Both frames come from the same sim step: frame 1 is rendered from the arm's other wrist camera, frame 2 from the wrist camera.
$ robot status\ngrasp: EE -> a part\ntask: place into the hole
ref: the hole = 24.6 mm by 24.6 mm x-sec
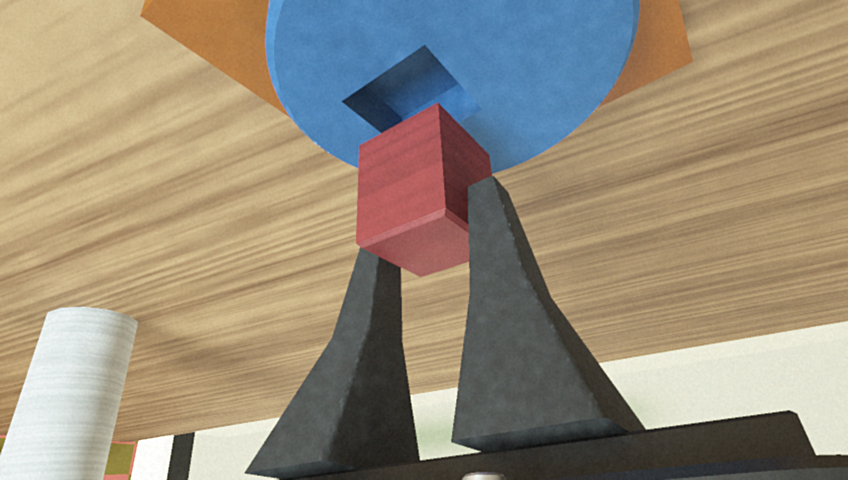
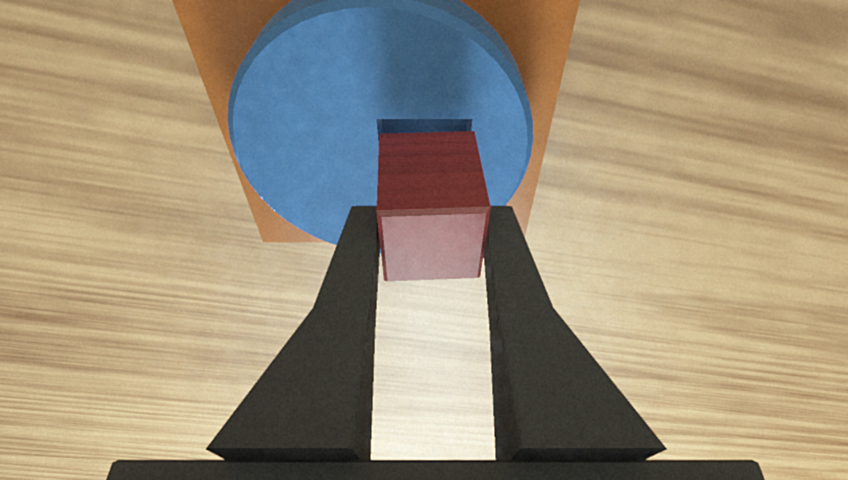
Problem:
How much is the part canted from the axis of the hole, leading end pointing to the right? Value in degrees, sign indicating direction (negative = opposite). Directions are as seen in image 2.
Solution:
-3

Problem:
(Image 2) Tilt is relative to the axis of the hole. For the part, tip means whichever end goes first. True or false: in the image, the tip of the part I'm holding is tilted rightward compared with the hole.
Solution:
False

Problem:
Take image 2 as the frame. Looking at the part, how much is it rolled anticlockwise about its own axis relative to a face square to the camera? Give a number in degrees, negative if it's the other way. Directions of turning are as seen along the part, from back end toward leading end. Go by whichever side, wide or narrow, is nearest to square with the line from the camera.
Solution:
-4

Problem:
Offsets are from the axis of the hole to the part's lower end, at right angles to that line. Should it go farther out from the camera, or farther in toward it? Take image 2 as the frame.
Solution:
Farther out from the camera, 4.4 mm.

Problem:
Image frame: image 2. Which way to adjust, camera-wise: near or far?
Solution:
Far.
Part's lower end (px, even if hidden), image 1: (425, 147)
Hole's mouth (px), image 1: (413, 105)
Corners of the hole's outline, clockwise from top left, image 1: (341, 101), (424, 44), (482, 109), (404, 152)
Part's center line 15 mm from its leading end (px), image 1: (428, 199)
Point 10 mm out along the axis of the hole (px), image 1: (416, 136)
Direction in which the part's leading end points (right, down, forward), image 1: [-0.04, -0.89, 0.46]
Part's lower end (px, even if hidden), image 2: (426, 167)
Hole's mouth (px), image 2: (424, 158)
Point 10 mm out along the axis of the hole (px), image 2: (424, 181)
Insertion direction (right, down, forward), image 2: [0.00, -0.73, 0.69]
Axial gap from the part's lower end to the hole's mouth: 10.0 mm
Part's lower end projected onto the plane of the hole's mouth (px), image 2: (426, 144)
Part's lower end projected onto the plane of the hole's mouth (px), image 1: (422, 116)

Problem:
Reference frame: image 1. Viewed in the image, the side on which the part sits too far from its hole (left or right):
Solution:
Right
